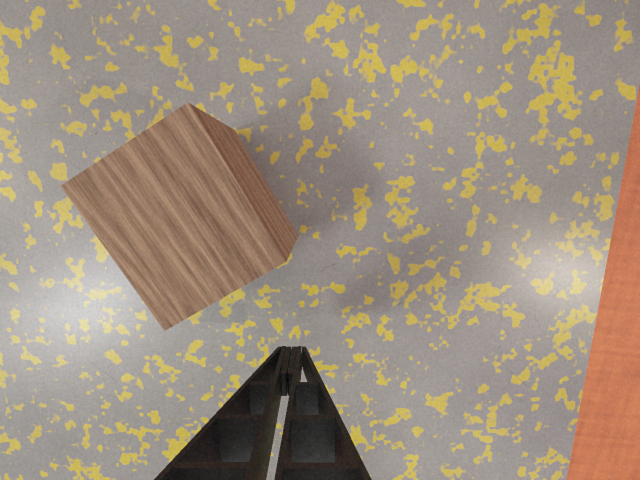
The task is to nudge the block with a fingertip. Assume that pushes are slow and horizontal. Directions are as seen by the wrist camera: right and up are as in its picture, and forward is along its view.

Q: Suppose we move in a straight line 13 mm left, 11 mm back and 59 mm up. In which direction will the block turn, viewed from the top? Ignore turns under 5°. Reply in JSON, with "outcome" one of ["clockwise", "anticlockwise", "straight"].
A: {"outcome": "anticlockwise"}
